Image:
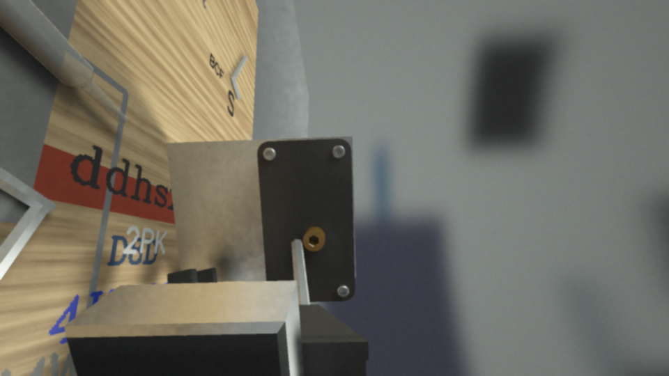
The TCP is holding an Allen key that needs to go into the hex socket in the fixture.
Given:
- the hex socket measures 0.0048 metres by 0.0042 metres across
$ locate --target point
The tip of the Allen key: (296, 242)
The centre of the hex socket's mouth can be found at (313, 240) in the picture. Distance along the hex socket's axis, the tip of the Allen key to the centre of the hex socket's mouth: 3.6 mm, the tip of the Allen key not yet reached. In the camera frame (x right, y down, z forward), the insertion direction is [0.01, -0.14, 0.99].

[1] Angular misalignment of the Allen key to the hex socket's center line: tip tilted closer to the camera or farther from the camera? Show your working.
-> Tip at (296, 242)
30 mm back along its center line: (302, 299)
If it were straight, that would be at (282, 275)
The difference has a component of 20.0 px farther from the camera
At about 2.99 px/mm, that's 20.0 / 2.99 = 6.7 mm
Its rear end leans asin(6.7 / 30) = 13° that way, so its tip points closer to the camera
Answer: Closer
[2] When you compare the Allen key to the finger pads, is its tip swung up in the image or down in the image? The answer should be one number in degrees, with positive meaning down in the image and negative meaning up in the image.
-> -14
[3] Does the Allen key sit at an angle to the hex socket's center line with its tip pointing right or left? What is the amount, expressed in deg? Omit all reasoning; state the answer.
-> Left, 16°
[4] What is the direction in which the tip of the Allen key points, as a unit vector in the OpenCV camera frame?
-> [-0.18, -0.43, 0.88]
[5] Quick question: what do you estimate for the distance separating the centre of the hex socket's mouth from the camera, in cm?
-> 12.2 cm
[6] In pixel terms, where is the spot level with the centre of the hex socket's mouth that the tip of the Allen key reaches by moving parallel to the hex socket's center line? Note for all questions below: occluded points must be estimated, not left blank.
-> (298, 240)
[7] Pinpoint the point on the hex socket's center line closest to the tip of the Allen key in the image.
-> (312, 243)
